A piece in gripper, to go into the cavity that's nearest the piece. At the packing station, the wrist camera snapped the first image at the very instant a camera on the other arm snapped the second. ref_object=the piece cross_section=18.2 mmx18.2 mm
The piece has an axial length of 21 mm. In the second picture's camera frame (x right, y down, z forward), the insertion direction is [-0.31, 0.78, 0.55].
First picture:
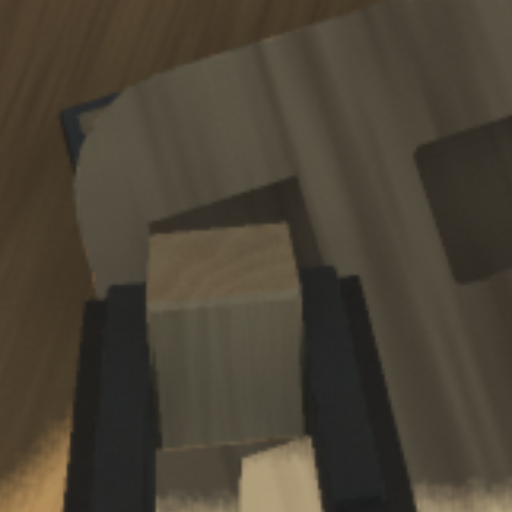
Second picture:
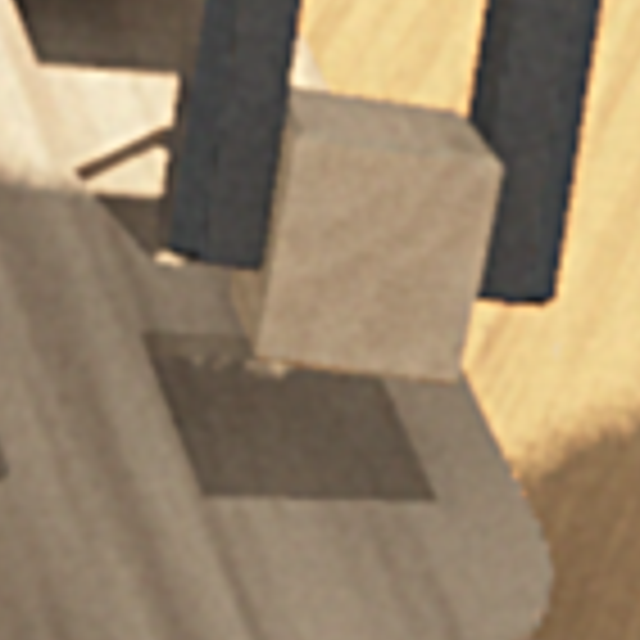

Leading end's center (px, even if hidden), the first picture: [223, 292]
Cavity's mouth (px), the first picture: [244, 279]
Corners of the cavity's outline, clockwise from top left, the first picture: [145, 224], [296, 175], [346, 337], [189, 389]
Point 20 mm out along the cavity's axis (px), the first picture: [237, 293]
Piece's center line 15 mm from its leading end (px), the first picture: [227, 347]
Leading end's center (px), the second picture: [340, 344]
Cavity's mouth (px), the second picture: [287, 415]
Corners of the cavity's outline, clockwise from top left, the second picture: [137, 330], [366, 340], [439, 502], [202, 497]
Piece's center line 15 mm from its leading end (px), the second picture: [371, 185]
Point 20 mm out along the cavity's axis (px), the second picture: [351, 243]
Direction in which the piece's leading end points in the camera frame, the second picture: [-0.19, 0.95, 0.25]
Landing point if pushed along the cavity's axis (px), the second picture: [313, 416]
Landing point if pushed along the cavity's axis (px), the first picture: [226, 286]

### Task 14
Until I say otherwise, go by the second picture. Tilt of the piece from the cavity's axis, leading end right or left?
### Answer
Right

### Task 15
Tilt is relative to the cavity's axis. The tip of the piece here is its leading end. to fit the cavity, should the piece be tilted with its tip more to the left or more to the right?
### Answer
left

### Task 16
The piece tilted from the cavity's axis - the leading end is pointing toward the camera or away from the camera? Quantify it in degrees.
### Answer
19° toward

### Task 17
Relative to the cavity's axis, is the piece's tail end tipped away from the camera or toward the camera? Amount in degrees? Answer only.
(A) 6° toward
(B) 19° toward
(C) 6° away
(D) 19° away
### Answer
D

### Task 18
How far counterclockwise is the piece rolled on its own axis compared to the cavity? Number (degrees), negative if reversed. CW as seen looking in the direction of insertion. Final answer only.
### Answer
-13

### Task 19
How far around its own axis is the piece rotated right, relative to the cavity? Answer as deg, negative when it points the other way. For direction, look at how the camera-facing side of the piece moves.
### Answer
-13

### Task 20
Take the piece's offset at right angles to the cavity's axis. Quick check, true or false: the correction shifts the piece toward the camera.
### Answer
True

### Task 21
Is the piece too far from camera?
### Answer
Yes
